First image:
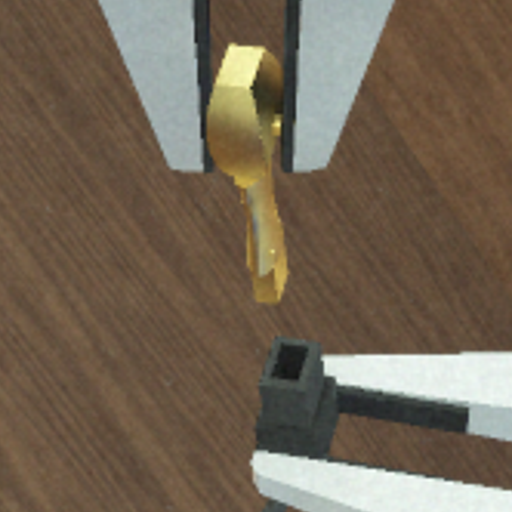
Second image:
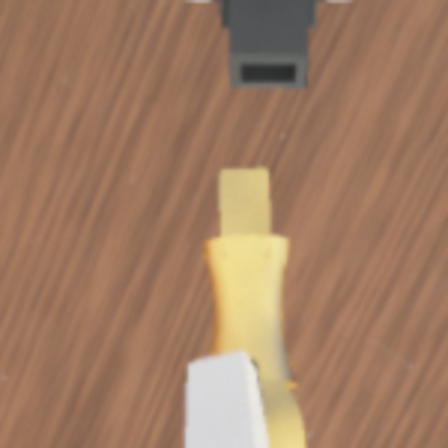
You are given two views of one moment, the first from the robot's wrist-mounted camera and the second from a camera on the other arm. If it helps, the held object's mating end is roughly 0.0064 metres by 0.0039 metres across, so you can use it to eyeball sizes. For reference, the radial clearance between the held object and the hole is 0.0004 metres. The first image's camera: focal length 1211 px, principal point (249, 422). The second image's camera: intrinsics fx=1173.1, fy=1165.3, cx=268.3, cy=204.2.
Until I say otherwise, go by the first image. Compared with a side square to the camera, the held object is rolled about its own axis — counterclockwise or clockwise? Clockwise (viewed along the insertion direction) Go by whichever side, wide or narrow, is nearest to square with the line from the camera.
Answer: Clockwise
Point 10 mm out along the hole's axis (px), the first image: (284, 324)
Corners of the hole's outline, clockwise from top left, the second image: (241, 63), (295, 63), (295, 82), (242, 82)
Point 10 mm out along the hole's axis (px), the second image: (268, 136)

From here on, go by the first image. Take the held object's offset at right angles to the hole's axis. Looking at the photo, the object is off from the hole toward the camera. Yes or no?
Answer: No

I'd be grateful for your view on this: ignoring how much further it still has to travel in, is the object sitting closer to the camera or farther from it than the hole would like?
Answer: farther
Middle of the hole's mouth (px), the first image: (289, 362)
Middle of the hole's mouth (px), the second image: (268, 73)

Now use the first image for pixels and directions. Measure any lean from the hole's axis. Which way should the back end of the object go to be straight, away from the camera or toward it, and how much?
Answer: Away from the camera, 2 degrees.

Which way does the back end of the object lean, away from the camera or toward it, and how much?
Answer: Toward the camera, 2 degrees.

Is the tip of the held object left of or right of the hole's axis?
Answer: Left

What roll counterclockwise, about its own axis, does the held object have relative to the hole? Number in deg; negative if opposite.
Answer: 1
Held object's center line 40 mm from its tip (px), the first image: (245, 102)
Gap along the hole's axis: 1.45 cm
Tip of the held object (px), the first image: (272, 289)
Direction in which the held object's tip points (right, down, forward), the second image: [-0.04, -0.89, 0.46]
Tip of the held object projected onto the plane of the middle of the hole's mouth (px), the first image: (280, 345)
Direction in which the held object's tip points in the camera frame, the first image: [0.11, 0.54, 0.84]
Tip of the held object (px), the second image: (244, 175)

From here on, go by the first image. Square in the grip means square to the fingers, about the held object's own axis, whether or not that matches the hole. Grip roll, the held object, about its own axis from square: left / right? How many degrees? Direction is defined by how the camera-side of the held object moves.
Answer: Left, 15 degrees
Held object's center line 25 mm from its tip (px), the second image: (249, 351)
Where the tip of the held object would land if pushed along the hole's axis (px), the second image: (245, 83)
